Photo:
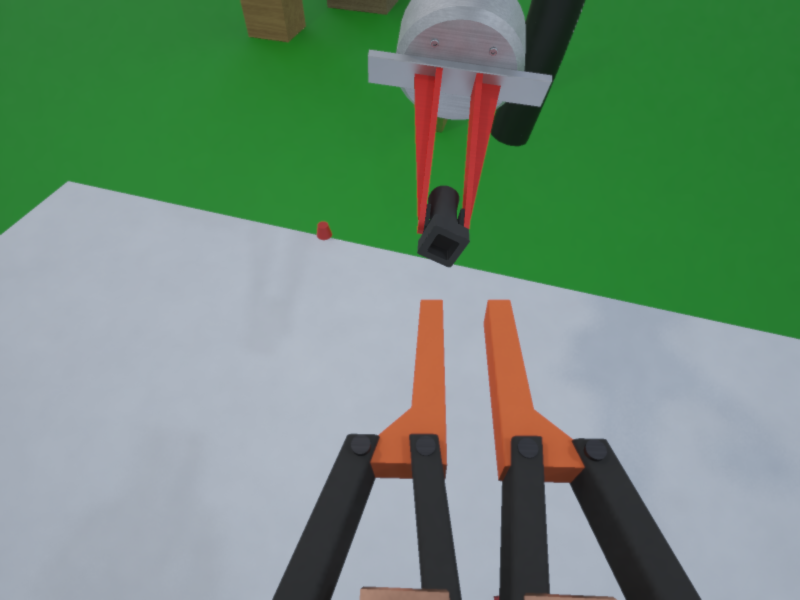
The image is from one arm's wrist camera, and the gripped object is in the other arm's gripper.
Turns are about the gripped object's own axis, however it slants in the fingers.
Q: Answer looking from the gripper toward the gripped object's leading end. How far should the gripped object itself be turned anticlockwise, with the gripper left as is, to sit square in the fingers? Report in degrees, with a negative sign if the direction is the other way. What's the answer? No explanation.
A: -20

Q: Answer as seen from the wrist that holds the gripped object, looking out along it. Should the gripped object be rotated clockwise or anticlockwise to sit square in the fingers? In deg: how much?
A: Clockwise, 20 degrees
